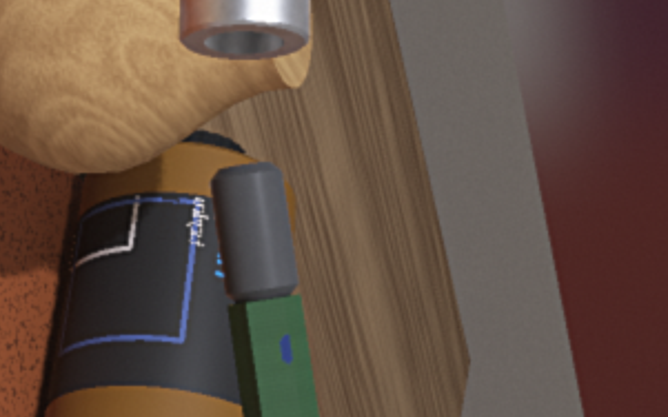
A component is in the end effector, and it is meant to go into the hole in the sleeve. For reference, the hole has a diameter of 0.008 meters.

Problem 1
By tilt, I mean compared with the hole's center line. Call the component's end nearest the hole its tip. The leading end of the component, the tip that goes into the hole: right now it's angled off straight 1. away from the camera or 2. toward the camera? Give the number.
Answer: 2
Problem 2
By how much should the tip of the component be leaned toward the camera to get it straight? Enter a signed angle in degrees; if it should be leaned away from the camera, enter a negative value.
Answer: -9°
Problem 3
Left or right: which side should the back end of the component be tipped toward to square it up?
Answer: Left
